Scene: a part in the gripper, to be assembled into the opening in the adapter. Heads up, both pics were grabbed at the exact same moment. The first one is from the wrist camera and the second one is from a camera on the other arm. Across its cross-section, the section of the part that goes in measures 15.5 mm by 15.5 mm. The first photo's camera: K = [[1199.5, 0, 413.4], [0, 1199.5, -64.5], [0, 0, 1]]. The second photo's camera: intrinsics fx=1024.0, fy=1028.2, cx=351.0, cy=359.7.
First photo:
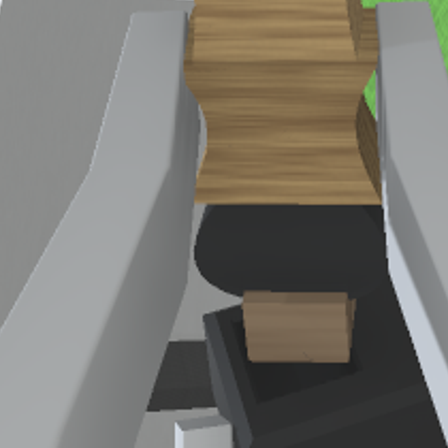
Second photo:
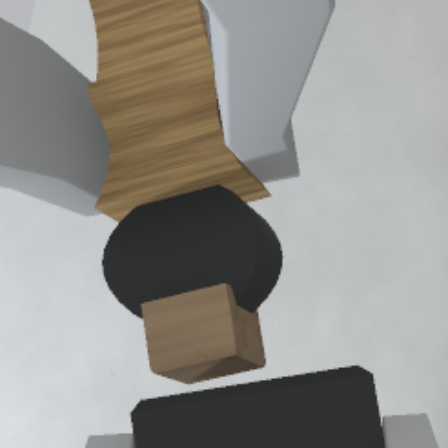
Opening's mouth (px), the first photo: (295, 343)
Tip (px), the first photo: (304, 326)
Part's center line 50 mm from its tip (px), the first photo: (283, 61)
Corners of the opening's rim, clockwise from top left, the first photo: (234, 319), (327, 291), (358, 368), (260, 399)
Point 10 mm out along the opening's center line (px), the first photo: (292, 302)
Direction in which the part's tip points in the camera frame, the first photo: [0.02, 0.89, 0.45]
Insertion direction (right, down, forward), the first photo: [-0.01, 0.83, 0.56]
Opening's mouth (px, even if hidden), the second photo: (204, 394)
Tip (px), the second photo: (210, 370)
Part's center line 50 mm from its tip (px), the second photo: (170, 105)
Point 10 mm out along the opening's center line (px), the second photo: (195, 337)
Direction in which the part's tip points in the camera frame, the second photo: [0.17, 0.97, -0.19]
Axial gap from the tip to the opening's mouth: 3.9 mm
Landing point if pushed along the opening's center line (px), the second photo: (214, 392)
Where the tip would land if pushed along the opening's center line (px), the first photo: (305, 341)
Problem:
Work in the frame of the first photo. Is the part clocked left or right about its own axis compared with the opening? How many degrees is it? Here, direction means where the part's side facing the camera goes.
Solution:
Left, 23.3 deg
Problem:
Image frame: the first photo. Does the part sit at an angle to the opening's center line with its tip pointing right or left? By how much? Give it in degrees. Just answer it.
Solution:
Right, 0.7 deg
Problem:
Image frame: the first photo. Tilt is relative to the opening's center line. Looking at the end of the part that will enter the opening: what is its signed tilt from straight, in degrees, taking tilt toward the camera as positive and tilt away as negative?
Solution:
7.7°
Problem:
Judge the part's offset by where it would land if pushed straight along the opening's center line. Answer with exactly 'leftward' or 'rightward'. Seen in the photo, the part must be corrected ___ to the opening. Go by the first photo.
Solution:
leftward
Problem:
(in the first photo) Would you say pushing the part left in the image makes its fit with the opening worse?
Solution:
No
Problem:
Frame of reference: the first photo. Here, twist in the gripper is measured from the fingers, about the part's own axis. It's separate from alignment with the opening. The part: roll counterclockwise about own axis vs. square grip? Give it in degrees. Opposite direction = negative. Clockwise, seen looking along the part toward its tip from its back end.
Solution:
-7.3
